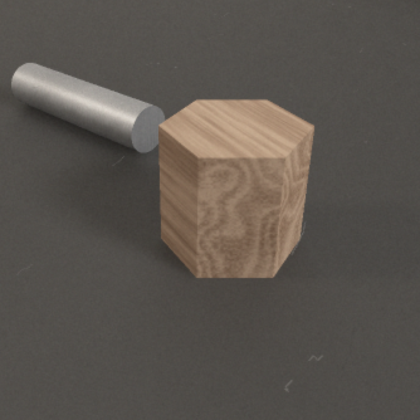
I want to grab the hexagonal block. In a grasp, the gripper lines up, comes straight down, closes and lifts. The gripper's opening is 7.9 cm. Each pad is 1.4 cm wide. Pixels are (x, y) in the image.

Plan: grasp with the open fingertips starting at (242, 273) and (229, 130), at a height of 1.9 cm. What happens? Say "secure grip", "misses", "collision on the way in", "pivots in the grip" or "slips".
secure grip
